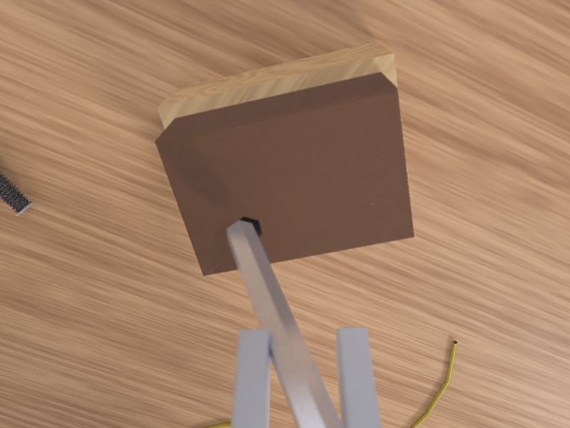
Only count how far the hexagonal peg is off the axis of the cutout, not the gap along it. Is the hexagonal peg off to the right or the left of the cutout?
It's off to the left.

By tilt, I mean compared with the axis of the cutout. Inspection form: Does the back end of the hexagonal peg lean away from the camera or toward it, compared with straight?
The back end leans 7° away from the camera.

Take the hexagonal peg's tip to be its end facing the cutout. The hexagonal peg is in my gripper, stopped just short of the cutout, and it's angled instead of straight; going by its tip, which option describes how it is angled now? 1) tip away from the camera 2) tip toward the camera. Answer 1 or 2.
2

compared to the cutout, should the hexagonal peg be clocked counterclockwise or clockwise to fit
counterclockwise

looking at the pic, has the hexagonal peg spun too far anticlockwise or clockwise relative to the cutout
clockwise

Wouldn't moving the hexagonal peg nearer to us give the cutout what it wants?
No

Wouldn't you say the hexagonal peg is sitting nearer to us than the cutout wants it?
Yes

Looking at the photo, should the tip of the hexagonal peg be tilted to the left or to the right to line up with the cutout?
To the right.
